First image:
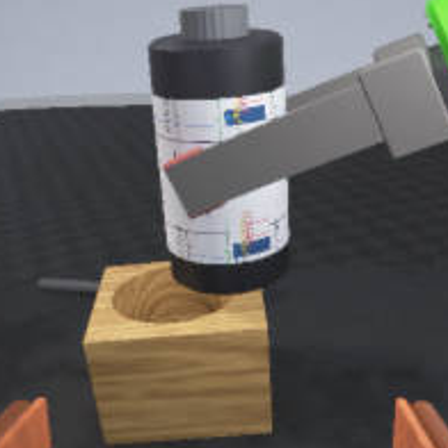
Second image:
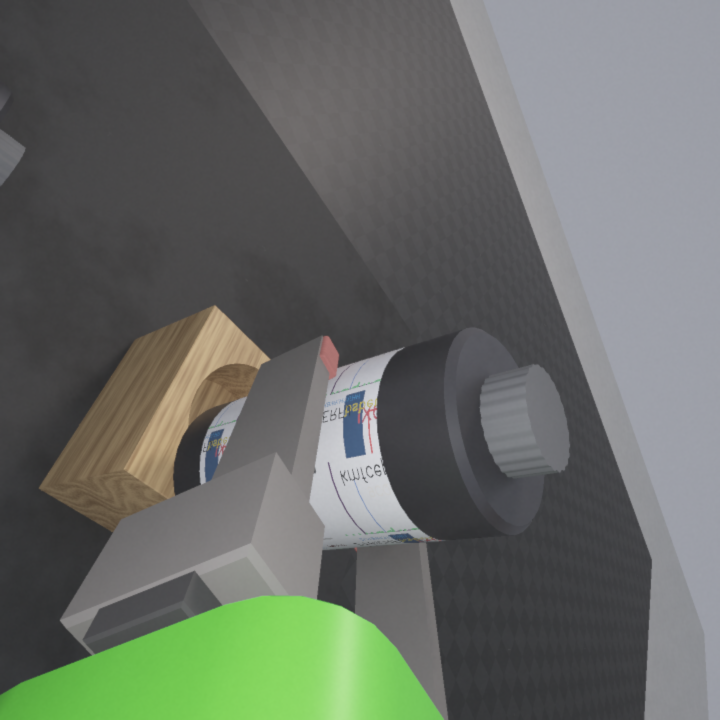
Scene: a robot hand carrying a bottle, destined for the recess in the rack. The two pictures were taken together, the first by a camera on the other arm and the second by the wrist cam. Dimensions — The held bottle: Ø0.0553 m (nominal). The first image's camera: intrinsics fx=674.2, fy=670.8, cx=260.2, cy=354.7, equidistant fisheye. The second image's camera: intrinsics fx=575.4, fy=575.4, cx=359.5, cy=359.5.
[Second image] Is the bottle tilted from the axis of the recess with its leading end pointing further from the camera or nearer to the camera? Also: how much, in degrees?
1 degree further
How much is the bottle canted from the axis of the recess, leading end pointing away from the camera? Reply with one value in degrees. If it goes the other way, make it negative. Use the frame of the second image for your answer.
1
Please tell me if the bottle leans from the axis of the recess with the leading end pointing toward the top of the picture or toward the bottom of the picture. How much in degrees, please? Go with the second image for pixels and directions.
1 degree down
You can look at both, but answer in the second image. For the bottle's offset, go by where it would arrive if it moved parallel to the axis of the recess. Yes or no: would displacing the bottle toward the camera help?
No
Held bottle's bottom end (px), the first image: (230, 268)
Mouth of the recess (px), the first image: (174, 292)
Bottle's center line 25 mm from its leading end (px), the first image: (226, 219)
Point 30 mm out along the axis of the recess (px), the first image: (167, 235)
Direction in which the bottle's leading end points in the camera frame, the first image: [0.04, 0.83, 0.56]
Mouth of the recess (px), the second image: (248, 434)
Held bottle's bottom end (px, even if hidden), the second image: (234, 478)
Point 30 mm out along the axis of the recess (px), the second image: (301, 422)
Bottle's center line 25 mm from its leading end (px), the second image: (281, 469)
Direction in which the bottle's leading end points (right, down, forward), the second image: [-0.78, 0.25, 0.57]
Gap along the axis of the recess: 14.0 mm
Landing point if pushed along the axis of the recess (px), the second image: (209, 482)
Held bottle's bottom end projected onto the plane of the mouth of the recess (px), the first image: (232, 295)
